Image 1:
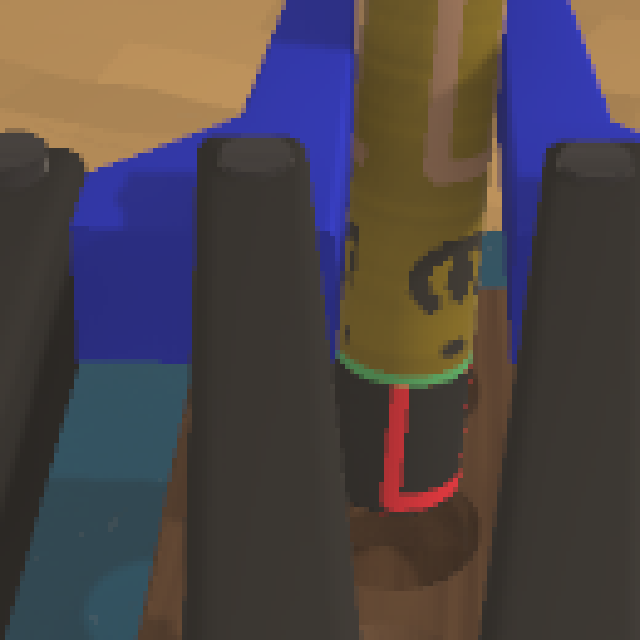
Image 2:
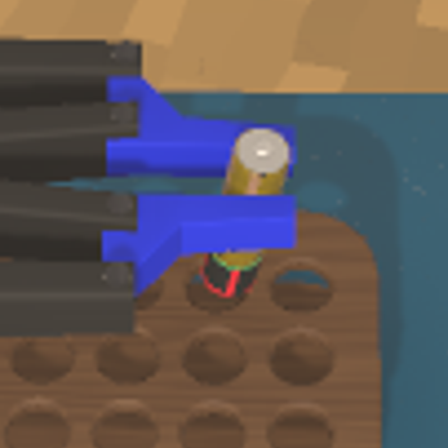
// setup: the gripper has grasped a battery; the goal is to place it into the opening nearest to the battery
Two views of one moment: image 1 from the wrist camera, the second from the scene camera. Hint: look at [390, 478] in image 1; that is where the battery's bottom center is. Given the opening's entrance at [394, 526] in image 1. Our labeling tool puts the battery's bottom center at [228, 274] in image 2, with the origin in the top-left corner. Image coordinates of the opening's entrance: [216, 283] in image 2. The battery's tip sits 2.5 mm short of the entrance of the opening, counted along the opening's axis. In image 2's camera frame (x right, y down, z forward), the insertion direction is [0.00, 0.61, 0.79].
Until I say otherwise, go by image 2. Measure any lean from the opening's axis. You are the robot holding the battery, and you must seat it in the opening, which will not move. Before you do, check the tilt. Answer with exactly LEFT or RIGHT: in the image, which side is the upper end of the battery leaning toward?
RIGHT

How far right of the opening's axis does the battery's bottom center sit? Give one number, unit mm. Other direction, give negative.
2

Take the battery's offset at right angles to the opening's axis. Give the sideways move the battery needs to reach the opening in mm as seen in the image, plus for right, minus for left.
-2 mm

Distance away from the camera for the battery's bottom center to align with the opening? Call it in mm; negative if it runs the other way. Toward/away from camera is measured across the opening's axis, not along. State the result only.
0

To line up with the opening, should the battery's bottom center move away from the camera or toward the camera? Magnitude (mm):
0 mm

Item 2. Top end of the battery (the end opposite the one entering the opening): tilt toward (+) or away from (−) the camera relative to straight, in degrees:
3°

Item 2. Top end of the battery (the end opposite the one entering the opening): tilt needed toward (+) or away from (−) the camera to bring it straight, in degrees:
-3°

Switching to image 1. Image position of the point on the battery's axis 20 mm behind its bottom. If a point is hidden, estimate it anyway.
[412, 239]

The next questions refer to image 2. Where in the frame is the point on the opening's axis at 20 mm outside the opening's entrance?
[215, 224]

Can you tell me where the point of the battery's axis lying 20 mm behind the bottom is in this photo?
[243, 220]

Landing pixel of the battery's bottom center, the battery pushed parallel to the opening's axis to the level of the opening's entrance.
[228, 281]

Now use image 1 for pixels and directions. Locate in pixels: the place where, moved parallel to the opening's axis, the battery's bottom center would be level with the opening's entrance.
[389, 504]

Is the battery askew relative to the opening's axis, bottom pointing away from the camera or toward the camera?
toward

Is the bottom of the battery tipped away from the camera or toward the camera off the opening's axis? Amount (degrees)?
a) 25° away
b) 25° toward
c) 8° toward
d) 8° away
c
